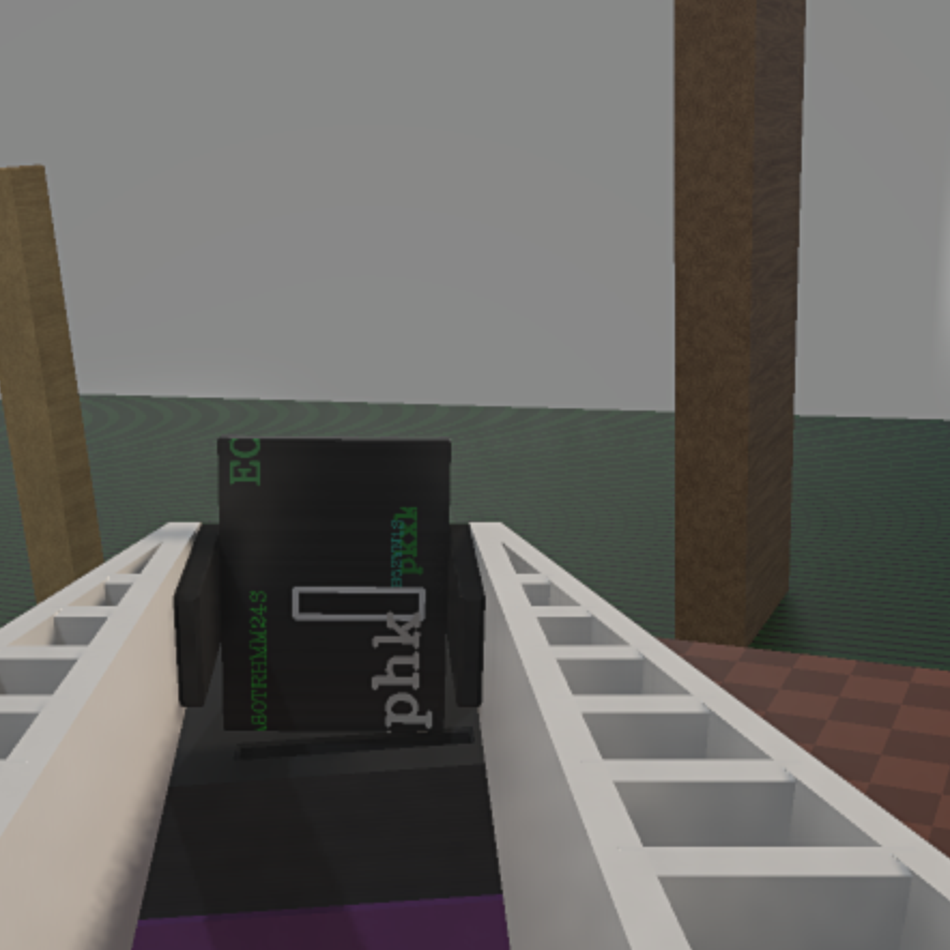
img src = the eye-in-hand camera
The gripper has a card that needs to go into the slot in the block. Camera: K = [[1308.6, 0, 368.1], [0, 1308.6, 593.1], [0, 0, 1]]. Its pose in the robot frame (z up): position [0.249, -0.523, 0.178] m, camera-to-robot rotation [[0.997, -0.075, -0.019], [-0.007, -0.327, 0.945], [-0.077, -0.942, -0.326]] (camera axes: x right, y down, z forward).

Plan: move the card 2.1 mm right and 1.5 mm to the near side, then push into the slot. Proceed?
Not yet. Tilt the card's tail end 5.2° left and 4.0° to the near side, pivoting on its lower end. Then make that move, and guide it straight in.
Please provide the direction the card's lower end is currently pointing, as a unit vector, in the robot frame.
[-0.09, -0.07, -0.99]
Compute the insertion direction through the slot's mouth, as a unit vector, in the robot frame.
[0.00, 0.00, -1.00]
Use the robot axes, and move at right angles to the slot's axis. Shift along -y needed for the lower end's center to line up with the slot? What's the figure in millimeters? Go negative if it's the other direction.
+1.4
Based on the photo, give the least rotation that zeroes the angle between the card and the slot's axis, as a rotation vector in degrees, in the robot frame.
[4, -5, 0]
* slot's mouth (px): (354, 743)
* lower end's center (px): (333, 729)
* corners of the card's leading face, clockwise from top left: (225, 724), (443, 726), (443, 733), (223, 731)
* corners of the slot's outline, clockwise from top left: (239, 744), (469, 728), (471, 741), (237, 758)
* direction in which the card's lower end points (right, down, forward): [-0.01, 0.97, 0.26]
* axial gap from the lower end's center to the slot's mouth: 1.2 mm
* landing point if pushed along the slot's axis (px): (334, 739)
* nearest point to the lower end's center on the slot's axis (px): (353, 733)
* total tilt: 6.5°
